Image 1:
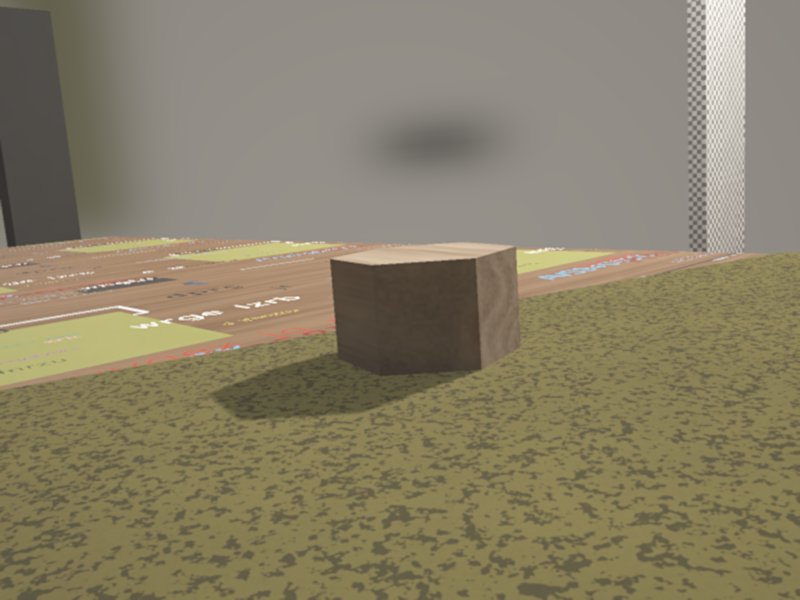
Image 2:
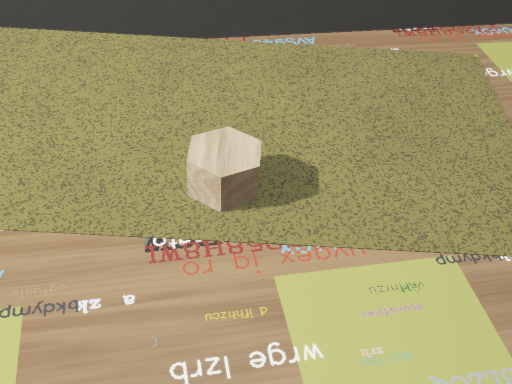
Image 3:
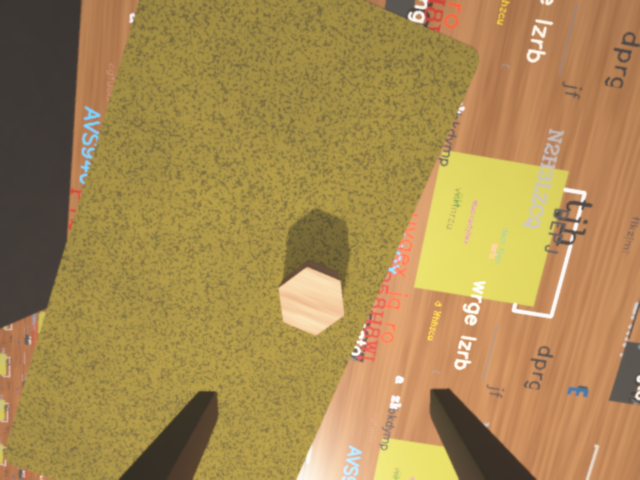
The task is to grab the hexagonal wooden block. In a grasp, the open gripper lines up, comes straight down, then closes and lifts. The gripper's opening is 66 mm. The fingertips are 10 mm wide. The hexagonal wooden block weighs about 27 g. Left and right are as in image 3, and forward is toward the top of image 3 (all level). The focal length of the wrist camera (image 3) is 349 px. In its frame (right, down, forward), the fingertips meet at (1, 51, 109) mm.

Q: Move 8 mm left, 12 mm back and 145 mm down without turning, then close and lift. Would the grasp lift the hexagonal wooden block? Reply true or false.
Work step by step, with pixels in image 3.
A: Open fingertips: (266, 297) and (356, 295)
Their height above the table: 17 mm
Way in: clear.
The fingers overlap it by 10 mm from their tips.
Width at the pads: 44 mm
Once gripped, the pads press on it about 5° from head-on.
Weight: about 27 g
Center of mass: (312, 295), 1 mm horizontally from the middle of where it's gripped
The pads can hold that.
Answer: true
